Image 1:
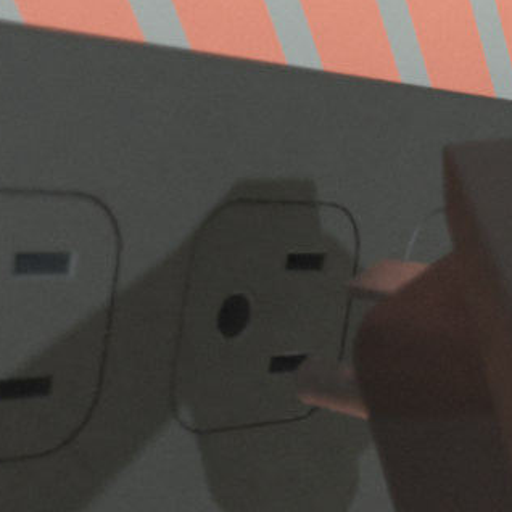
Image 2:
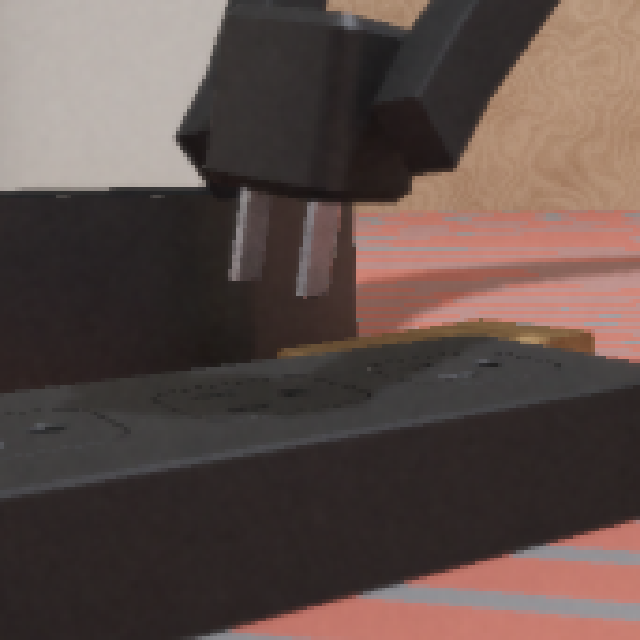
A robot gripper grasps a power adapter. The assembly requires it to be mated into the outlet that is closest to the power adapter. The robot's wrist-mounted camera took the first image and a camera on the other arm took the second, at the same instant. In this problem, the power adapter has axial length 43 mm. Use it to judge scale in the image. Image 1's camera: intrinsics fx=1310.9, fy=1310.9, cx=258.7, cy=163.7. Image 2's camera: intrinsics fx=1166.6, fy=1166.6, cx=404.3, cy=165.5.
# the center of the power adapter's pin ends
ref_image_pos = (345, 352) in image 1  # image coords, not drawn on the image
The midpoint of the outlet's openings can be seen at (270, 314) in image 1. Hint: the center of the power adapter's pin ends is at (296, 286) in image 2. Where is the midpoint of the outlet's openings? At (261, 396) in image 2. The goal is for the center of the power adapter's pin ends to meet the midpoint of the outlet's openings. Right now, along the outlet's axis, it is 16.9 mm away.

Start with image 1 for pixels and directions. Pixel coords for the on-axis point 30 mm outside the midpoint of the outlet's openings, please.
(479, 386)
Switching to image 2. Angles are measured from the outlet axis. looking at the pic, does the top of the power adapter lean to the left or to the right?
right
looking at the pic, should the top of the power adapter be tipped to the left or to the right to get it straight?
left
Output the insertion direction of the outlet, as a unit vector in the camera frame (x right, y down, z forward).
[0.02, 1.00, 0.00]
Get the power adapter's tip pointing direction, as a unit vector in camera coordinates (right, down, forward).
[-0.14, 0.99, 0.04]
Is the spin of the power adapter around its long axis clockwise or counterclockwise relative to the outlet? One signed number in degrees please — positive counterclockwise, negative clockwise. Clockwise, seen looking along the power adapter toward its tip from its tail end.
+27
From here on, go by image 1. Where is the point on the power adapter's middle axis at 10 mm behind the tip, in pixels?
(415, 366)
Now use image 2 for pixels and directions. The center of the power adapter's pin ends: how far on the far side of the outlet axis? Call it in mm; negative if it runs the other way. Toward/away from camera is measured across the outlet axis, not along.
+3
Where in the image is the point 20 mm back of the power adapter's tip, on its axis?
(312, 163)
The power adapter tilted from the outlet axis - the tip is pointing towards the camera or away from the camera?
Away
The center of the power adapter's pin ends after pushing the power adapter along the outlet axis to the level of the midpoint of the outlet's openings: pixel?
(298, 391)
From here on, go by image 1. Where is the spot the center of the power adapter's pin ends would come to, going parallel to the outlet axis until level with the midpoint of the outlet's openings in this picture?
(233, 313)
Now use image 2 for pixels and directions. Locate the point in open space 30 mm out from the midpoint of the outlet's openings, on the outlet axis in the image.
(257, 207)
